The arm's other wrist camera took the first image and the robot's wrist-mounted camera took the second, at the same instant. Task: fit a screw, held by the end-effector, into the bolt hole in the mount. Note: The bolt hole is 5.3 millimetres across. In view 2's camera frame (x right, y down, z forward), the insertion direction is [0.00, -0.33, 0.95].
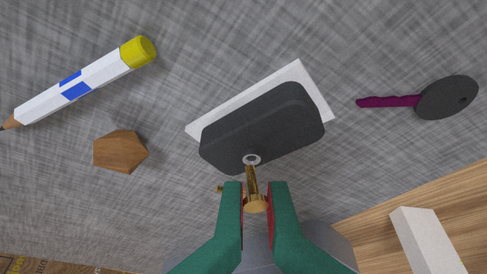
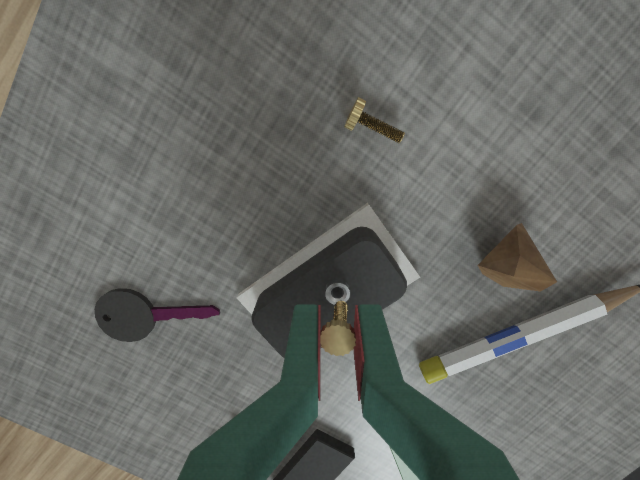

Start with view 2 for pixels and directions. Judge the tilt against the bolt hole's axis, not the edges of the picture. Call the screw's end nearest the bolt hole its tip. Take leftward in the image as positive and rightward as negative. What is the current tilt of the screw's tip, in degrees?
-6°

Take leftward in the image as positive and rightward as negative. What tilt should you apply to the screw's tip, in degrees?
6°

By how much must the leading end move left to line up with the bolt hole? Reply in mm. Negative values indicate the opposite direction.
0.9

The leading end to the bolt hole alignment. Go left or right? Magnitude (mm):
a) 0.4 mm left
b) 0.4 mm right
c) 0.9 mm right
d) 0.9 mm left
d

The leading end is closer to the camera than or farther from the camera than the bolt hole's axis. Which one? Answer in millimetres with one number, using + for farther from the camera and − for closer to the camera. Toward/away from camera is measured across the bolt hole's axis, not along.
2.1

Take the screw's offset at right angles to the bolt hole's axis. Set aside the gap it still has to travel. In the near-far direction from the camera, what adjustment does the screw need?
Move it nearer the camera.
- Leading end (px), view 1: (249, 166)
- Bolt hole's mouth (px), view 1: (251, 159)
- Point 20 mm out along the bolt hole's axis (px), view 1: (252, 193)
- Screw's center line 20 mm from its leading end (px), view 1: (255, 202)
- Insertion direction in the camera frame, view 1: [0.00, -0.74, 0.68]
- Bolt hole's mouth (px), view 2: (337, 294)
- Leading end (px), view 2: (341, 305)
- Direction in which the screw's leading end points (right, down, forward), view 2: [0.11, -0.34, 0.94]
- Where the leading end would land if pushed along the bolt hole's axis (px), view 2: (340, 298)
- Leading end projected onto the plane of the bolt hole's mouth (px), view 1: (249, 157)

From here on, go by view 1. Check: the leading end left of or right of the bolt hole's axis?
Left

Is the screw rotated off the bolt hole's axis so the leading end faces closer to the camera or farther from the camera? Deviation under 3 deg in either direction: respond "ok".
ok
